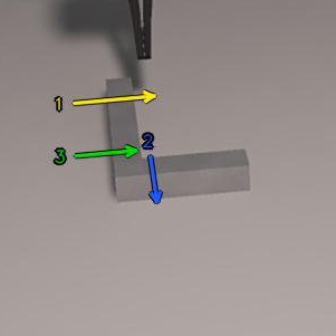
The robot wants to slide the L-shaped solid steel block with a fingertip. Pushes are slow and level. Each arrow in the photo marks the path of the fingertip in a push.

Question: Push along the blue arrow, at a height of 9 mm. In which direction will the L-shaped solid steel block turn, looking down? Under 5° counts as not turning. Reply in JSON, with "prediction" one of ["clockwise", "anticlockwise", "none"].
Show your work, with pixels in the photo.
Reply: The push goes from (150, 156) to (156, 201).
In the photo, it goes mostly down.
The center of mass is at (149, 149).
The push's line passes through the center of mass.
Pushing down, through the center of mass, slides it with almost no turn.
Answer: {"prediction": "none"}
